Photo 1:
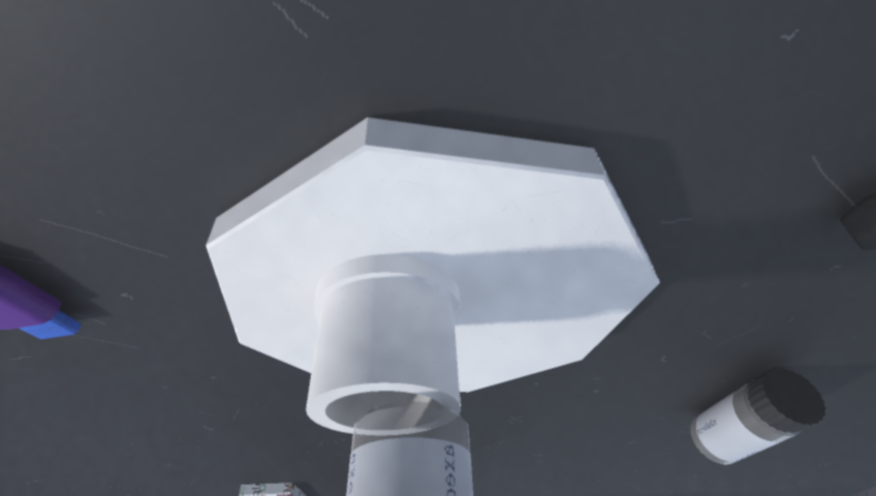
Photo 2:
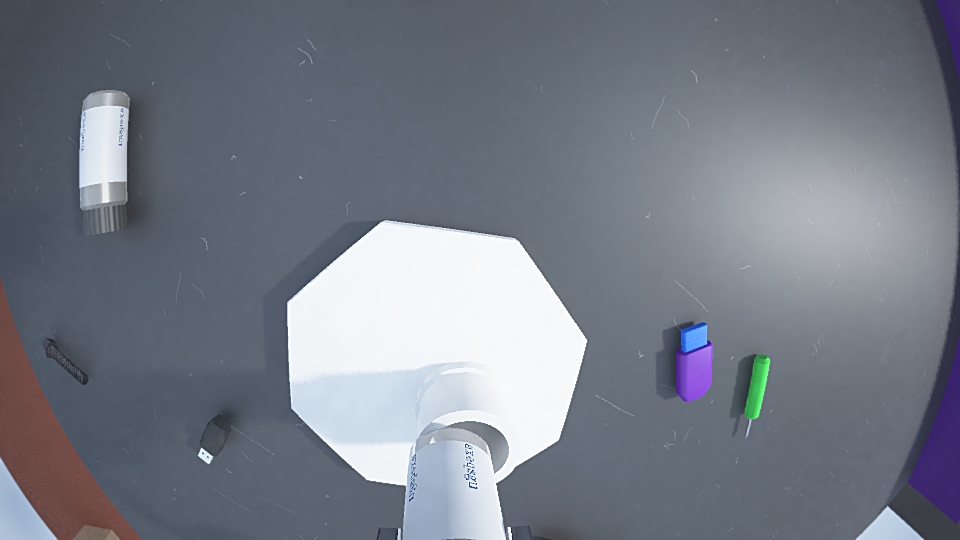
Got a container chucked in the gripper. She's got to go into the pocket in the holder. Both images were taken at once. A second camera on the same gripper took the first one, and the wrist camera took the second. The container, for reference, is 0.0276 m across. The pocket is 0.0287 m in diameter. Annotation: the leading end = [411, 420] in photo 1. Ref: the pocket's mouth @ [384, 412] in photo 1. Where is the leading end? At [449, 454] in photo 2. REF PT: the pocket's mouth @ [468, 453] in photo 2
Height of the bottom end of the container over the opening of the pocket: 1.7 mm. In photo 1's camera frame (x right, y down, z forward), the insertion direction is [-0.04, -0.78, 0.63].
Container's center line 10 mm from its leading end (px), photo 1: [410, 464]
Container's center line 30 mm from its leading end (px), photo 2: [453, 521]
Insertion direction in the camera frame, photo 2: [-0.07, -0.23, 0.97]
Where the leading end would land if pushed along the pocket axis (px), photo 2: [449, 451]
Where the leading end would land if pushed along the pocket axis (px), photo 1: [411, 413]

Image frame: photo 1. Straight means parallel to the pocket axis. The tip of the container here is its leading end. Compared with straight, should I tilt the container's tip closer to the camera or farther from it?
Closer to the camera.

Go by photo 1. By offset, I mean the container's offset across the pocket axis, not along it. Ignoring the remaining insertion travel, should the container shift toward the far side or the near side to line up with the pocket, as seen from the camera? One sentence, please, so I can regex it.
It should shift toward the near side.

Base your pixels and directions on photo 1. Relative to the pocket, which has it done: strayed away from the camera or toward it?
away

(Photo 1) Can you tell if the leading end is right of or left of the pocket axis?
Right

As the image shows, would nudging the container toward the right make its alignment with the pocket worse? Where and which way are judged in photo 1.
Yes

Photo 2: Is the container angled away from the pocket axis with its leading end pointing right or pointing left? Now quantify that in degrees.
Left, 1 degree
